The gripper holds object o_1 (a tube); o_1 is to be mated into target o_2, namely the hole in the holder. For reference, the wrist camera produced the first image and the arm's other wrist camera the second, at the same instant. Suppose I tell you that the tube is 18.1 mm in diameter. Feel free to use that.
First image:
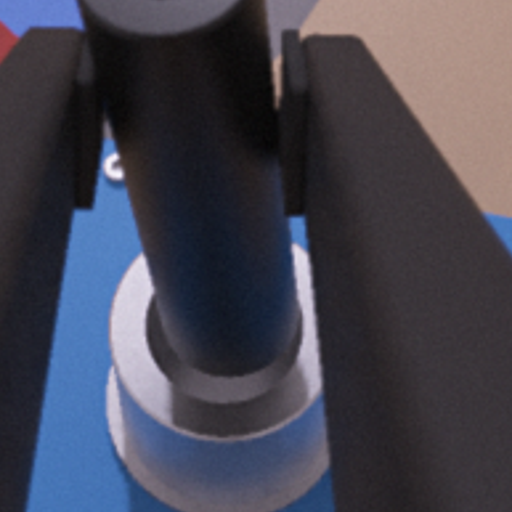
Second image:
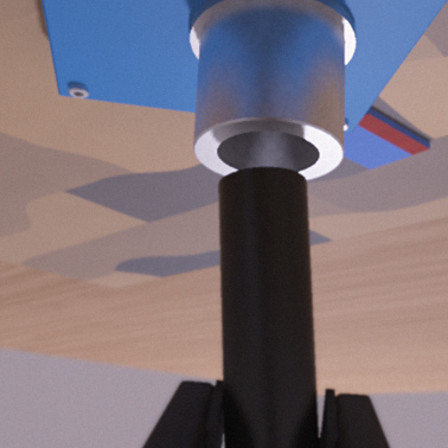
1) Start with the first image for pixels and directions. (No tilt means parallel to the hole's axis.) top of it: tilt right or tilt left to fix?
right

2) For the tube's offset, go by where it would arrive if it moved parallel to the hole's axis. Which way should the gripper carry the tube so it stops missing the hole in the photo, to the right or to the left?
It should carry it to the left.

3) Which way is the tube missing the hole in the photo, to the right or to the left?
It's missing it to the right.

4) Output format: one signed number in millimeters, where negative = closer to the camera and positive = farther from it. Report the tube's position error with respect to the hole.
-1.2

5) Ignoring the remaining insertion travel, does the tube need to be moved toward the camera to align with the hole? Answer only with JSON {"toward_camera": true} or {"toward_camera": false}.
{"toward_camera": false}
